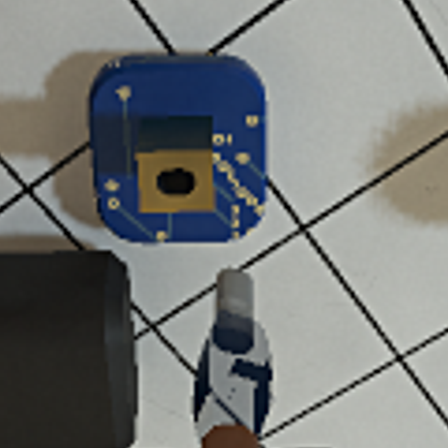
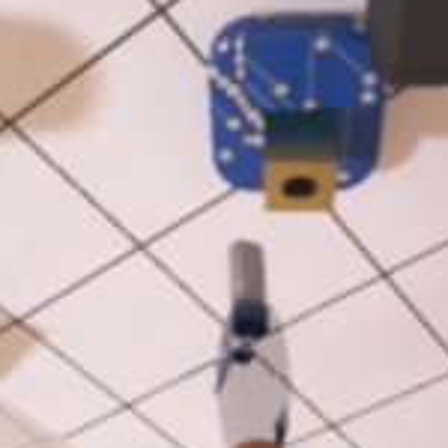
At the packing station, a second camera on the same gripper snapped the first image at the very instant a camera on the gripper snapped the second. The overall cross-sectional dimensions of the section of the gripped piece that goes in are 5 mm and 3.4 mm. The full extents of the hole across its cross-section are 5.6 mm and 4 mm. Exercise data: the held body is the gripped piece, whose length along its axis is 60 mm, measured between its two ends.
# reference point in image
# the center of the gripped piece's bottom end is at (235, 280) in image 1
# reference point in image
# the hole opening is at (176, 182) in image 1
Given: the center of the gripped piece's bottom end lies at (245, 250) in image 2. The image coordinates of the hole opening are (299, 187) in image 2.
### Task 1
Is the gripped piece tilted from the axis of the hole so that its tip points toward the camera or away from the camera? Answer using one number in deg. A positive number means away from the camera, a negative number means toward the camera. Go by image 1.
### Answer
0

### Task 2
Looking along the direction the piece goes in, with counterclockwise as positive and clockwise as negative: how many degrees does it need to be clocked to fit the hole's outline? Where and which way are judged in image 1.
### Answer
20°

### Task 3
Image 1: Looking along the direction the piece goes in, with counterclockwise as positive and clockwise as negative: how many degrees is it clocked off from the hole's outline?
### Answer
-20°

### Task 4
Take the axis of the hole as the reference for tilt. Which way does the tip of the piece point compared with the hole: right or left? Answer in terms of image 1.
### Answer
Right

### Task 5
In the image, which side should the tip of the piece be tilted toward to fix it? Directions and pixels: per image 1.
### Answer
Left

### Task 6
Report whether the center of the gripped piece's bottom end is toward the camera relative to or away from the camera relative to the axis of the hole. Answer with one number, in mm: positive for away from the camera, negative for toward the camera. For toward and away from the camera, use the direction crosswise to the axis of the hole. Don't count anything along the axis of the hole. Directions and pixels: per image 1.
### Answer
5.0

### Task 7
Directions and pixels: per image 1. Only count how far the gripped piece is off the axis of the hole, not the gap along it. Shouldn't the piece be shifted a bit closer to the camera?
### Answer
Yes
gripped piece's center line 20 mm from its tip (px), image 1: (232, 368)
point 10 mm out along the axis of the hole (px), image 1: (175, 215)
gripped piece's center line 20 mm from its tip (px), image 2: (252, 362)
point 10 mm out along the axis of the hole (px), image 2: (301, 234)
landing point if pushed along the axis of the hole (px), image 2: (246, 159)
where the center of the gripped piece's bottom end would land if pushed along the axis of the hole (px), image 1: (231, 215)
